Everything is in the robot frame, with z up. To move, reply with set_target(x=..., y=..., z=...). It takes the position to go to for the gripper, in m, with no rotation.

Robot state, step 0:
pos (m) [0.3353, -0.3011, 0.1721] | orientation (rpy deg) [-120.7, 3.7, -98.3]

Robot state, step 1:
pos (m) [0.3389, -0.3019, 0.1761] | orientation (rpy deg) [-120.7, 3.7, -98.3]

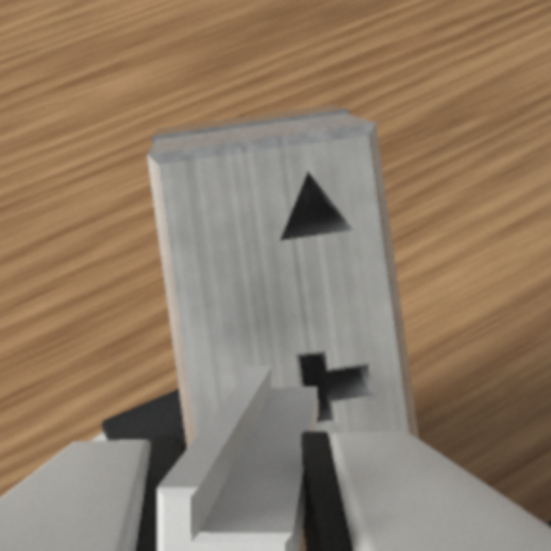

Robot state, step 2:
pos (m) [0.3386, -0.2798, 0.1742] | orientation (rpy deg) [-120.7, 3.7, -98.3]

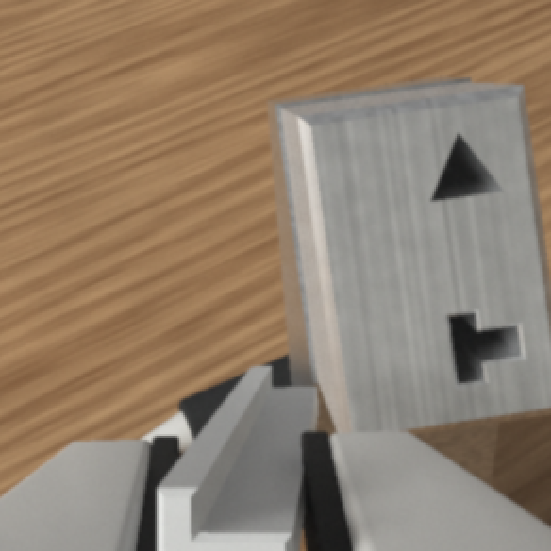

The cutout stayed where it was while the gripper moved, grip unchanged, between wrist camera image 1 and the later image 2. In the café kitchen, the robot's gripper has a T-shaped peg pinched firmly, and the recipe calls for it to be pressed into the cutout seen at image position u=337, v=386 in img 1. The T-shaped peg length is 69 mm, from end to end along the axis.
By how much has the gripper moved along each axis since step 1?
[-0.0003, 0.0221, -0.0019]
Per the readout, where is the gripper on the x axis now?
0.3386 m
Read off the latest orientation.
[-120.7, 3.7, -98.3]
